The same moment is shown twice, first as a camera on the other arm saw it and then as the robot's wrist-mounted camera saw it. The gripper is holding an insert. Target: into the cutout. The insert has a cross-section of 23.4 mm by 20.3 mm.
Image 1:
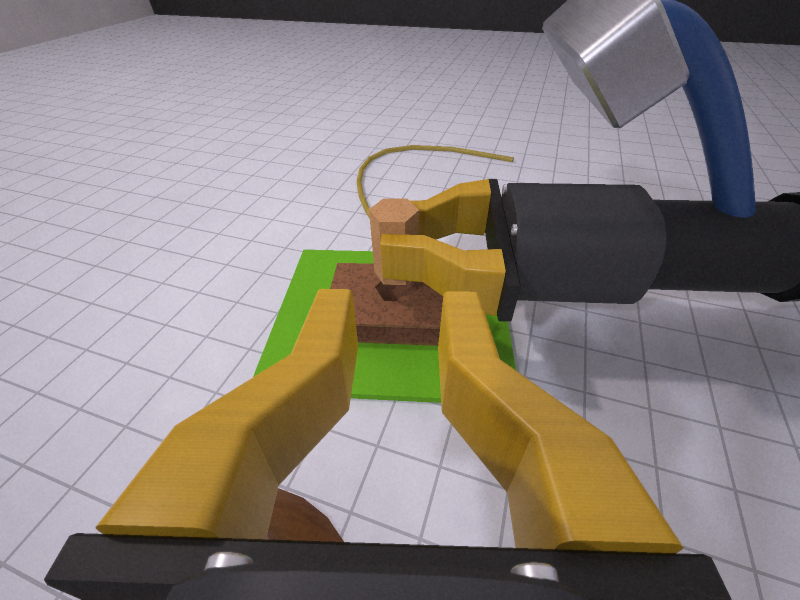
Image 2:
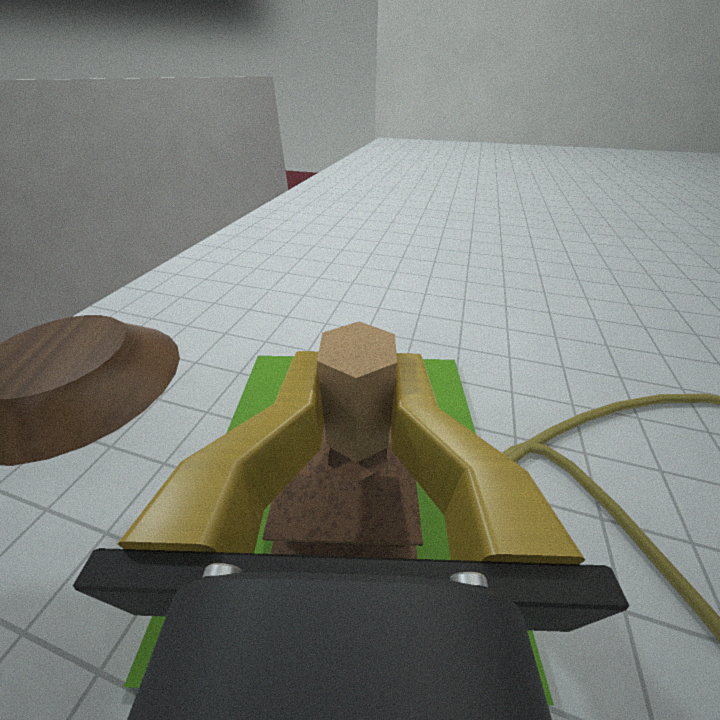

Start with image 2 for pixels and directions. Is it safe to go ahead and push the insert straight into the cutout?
Yes. It's lined up and straight, so slide it straight in.
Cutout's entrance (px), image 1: x=396, y=287
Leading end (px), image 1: x=396, y=272
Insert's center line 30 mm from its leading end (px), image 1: x=394, y=224
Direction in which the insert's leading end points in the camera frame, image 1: [0.02, 0.71, 0.70]
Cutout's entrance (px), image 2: x=358, y=450
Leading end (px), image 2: x=358, y=431
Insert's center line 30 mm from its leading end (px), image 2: x=357, y=369
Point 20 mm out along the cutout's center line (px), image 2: x=358, y=416
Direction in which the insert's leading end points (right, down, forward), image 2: [0.00, 0.74, 0.67]
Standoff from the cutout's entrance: 11.5 mm
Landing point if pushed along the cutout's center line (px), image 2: x=358, y=450
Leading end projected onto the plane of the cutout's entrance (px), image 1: x=396, y=287
